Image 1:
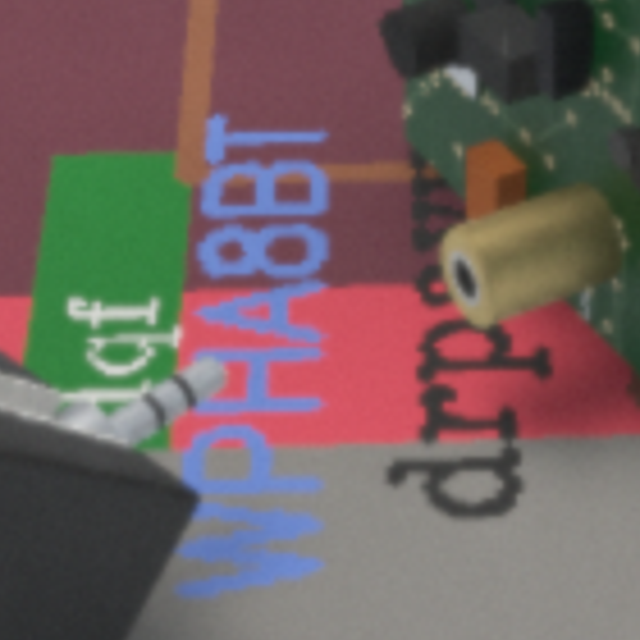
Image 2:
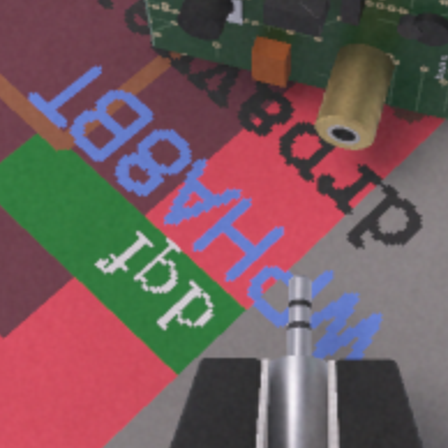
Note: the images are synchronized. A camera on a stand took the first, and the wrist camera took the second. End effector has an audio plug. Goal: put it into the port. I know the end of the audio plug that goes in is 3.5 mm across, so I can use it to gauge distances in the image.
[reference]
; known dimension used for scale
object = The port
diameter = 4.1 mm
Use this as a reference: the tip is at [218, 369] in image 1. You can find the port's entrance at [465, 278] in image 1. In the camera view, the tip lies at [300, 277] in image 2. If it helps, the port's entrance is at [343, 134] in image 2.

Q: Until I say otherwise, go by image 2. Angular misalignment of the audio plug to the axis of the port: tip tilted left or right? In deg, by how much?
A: left, 15°
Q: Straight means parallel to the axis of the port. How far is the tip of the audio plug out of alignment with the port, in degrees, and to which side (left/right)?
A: 15 degrees, left
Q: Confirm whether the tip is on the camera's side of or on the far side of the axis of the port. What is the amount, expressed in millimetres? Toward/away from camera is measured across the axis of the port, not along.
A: 0.0 mm
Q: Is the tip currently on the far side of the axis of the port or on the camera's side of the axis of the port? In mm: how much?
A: 0.0 mm
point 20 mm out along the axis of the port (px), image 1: [281, 346]
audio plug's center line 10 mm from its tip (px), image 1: [134, 422]
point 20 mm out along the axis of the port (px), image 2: [311, 240]
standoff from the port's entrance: 26.6 mm
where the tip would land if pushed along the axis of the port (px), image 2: [343, 134]
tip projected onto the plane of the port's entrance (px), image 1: [465, 279]
